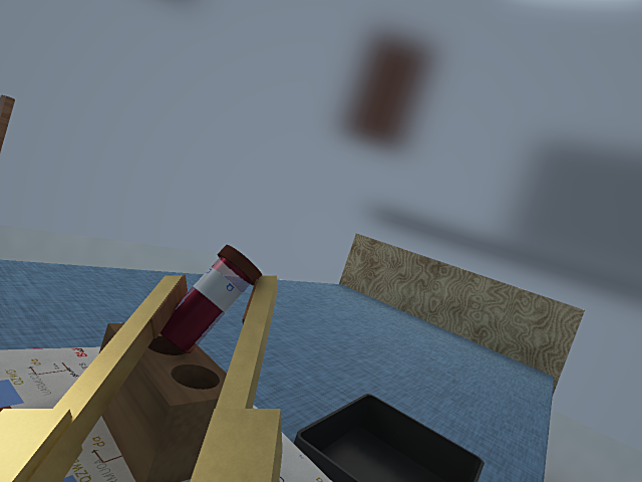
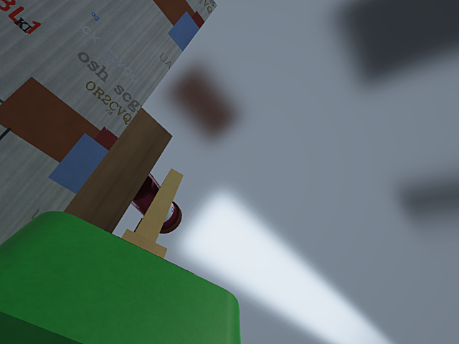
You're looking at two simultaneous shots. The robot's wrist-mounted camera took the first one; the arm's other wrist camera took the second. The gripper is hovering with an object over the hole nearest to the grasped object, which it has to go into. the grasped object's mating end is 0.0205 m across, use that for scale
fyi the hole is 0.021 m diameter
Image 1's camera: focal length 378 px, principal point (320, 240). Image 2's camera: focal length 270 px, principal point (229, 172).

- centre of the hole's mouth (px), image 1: (167, 345)
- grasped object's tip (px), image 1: (171, 341)
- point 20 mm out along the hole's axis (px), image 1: (179, 306)
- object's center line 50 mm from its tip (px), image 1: (242, 262)
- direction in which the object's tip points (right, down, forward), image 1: [-0.60, 0.73, -0.33]
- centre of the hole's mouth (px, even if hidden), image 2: (134, 172)
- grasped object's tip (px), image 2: (137, 184)
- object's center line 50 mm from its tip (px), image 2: (165, 217)
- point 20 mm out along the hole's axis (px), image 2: (159, 190)
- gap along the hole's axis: 4.8 mm
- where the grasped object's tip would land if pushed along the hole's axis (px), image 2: (131, 179)
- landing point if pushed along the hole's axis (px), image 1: (168, 350)

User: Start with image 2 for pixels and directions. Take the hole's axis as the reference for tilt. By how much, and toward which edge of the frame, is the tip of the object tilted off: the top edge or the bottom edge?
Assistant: 9° toward the top edge

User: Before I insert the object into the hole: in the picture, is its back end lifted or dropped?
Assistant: Dropped

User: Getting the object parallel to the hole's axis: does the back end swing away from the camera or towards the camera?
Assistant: towards

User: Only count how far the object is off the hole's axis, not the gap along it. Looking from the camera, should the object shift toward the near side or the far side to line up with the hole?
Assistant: Far side

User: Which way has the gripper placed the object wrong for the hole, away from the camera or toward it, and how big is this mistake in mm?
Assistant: Toward the camera, 3.5 mm.

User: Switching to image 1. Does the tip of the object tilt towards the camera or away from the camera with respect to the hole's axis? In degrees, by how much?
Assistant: towards, 17°

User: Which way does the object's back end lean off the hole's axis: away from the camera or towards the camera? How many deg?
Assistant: away, 17°
